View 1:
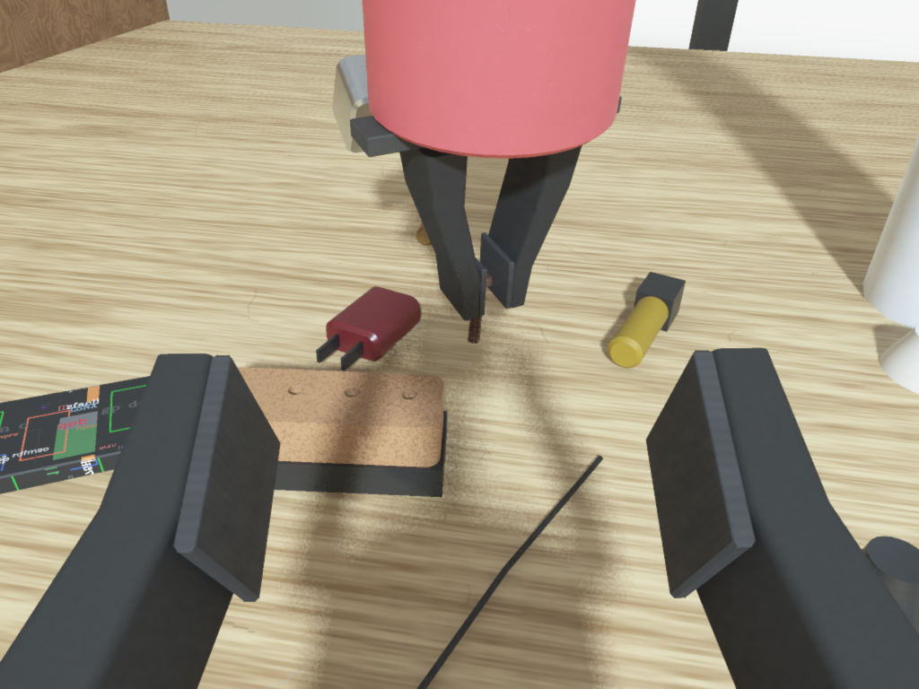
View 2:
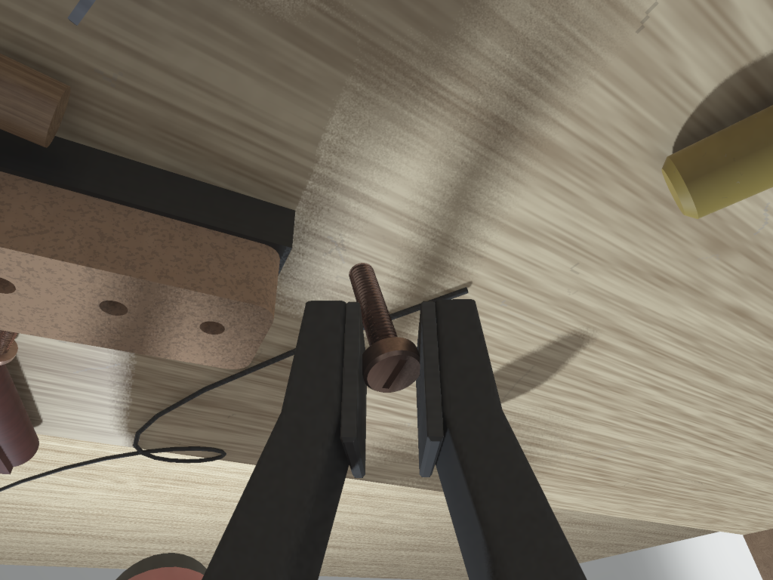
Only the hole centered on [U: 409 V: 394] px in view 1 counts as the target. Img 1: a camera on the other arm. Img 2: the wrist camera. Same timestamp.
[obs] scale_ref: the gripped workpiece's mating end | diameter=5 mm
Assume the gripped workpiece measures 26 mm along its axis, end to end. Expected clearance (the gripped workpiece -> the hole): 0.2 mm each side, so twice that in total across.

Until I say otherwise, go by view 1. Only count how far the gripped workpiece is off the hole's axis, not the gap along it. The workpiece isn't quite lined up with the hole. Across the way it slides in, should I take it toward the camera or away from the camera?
toward

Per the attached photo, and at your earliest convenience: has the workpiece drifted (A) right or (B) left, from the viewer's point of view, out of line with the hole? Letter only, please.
A

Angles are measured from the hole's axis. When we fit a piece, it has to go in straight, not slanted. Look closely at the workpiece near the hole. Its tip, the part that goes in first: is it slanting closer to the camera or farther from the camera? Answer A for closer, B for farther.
A

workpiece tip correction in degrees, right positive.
4

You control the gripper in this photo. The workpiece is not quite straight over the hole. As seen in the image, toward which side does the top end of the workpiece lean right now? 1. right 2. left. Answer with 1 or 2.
1

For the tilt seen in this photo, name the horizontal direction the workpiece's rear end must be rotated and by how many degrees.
Left, 4°
